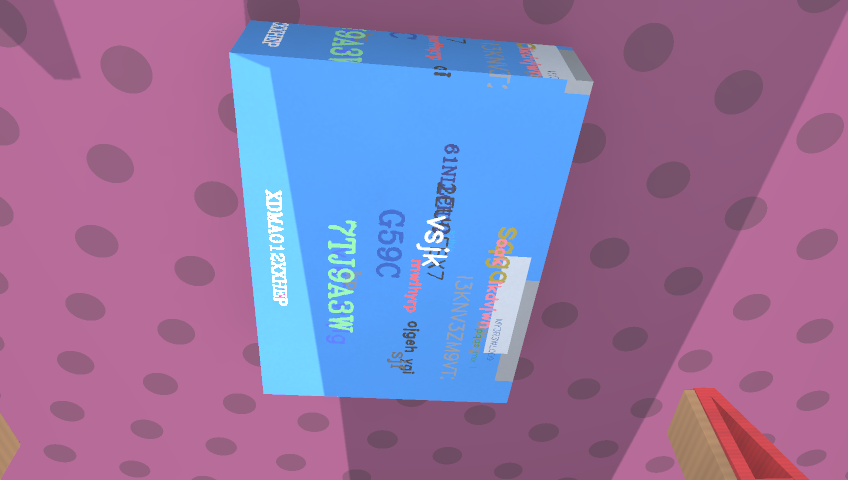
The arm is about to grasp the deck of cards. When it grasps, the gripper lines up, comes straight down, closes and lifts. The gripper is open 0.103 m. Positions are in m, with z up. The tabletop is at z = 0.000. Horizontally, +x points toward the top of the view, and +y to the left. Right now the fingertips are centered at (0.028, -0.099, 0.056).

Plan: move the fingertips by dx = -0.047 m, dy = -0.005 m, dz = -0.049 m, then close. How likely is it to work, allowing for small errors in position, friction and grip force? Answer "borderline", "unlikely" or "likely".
borderline

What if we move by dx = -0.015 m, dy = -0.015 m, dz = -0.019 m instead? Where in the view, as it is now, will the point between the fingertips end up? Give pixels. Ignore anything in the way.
(433, 380)

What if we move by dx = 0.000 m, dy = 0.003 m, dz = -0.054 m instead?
(349, 219)

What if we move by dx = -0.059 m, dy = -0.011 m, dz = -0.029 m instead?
(417, 466)

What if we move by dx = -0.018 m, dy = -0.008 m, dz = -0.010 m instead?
(399, 434)

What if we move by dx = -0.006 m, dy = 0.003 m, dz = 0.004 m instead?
(325, 459)

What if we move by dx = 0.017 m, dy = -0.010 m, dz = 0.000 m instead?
(407, 336)

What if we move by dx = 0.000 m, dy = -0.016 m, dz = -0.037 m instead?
(437, 265)
